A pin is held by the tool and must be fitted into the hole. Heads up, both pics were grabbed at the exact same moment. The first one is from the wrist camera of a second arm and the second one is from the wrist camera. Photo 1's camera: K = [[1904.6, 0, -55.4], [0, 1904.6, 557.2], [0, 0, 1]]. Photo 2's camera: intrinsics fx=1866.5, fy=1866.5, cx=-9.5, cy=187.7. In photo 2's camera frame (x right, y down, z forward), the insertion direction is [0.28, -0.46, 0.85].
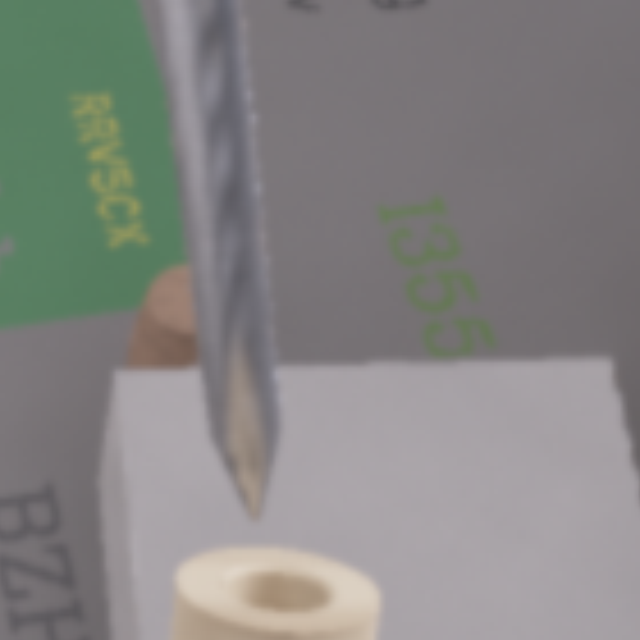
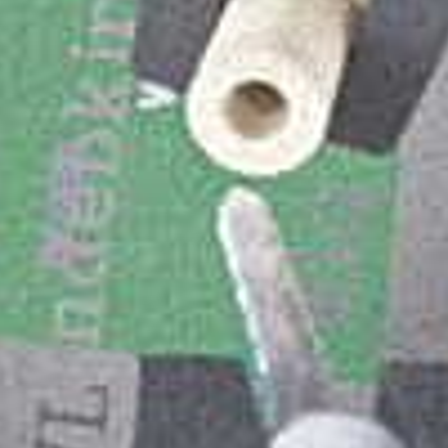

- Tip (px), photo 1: (255, 518)
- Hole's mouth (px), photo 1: (277, 588)
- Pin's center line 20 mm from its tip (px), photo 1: (224, 237)
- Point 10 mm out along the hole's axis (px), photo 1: (297, 433)
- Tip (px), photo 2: (235, 190)
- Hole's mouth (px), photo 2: (255, 112)
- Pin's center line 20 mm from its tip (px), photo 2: (263, 274)
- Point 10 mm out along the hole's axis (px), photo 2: (237, 162)
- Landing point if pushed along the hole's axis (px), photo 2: (238, 182)
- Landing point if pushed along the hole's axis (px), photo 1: (252, 540)
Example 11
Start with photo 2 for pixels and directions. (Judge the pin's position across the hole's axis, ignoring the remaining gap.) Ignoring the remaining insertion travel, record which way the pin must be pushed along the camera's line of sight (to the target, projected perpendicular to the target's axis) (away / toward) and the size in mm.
Toward, 7.3 mm
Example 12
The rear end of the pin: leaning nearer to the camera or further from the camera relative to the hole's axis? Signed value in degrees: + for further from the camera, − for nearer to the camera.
-12
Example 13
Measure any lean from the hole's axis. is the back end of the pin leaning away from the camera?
no
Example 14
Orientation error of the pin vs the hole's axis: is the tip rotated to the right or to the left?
Left
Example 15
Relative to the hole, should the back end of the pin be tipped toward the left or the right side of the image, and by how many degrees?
Toward the left side, 13 degrees
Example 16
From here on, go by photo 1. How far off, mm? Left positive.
1.9 mm
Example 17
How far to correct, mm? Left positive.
-1.9 mm
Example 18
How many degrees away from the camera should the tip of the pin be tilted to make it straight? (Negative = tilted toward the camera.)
-14°
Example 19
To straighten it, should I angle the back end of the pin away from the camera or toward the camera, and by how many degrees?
Away from the camera, 14 degrees
